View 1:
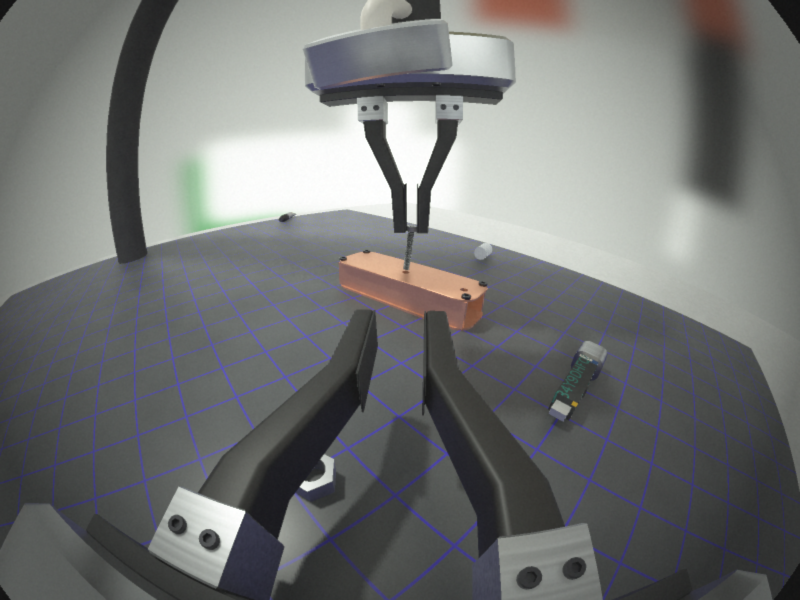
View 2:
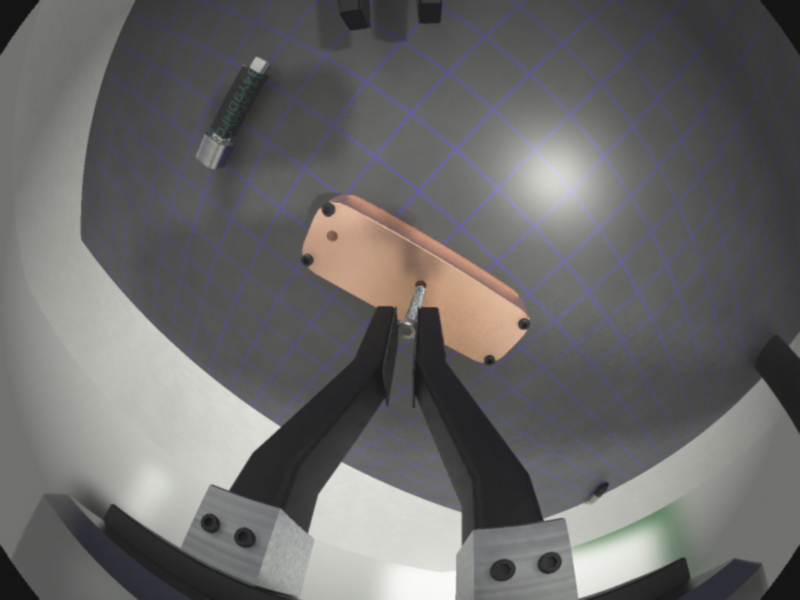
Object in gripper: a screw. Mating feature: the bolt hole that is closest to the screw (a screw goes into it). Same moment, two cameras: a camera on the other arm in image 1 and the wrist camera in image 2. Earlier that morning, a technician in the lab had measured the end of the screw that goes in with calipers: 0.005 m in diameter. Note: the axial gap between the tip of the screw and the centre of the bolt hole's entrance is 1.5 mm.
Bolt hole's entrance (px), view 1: [405, 272]
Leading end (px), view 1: [406, 269]
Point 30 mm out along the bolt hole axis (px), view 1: [408, 233]
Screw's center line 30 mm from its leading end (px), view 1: [411, 230]
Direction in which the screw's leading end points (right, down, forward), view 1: [-0.11, 0.89, 0.44]
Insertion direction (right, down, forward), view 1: [-0.04, 0.90, 0.44]
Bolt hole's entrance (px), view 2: [420, 285]
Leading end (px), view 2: [420, 290]
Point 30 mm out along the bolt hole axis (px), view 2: [414, 320]
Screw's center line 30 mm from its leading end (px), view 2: [408, 326]
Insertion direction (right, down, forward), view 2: [0.15, -0.49, 0.86]
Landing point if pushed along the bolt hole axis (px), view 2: [420, 288]
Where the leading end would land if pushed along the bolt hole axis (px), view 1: [405, 271]
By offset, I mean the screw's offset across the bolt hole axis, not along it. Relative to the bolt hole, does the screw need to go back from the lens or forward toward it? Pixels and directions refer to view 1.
Forward toward the lens, 1.7 mm.
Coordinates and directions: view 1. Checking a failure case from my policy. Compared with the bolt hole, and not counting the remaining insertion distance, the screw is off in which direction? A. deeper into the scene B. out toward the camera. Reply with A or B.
A
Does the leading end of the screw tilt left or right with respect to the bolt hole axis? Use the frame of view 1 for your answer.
Left
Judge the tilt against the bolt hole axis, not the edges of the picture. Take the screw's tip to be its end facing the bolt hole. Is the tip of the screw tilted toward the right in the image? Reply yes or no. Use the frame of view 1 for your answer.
no
